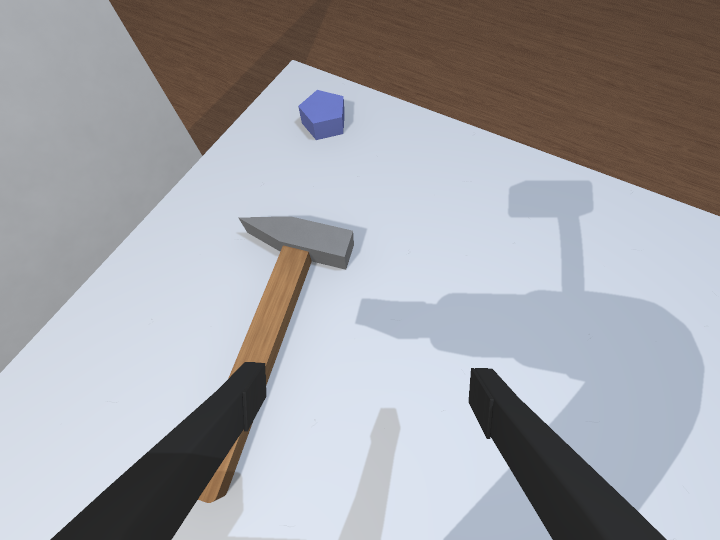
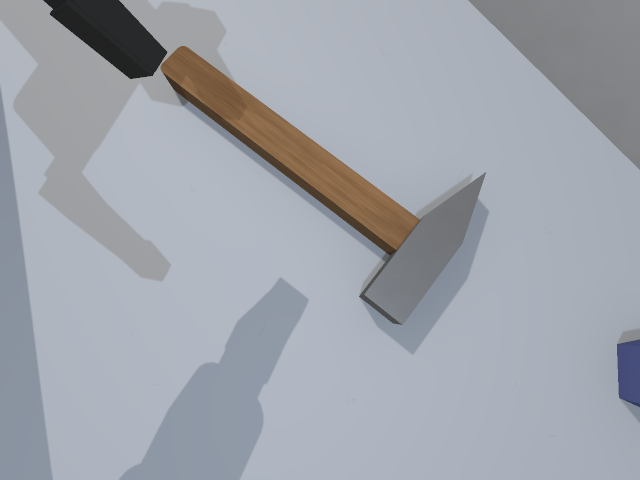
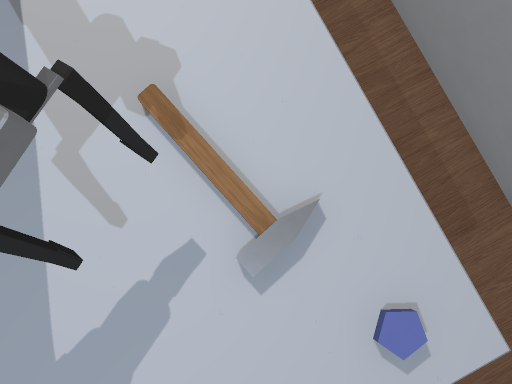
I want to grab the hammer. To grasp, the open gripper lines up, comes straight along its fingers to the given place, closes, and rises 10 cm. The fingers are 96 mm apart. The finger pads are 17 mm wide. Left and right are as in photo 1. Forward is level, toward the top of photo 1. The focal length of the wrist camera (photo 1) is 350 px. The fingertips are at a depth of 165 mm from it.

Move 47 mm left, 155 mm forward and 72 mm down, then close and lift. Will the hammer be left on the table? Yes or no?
Yes

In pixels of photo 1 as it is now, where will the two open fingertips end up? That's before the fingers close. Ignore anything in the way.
(252, 199) and (366, 201)

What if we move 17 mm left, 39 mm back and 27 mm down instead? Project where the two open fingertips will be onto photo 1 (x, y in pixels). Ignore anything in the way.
(237, 467) and (430, 474)

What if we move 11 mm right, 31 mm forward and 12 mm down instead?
(297, 322) and (475, 326)

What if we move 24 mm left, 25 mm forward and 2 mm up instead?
(222, 327) and (415, 332)

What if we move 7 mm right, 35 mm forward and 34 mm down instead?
(298, 326) and (457, 329)
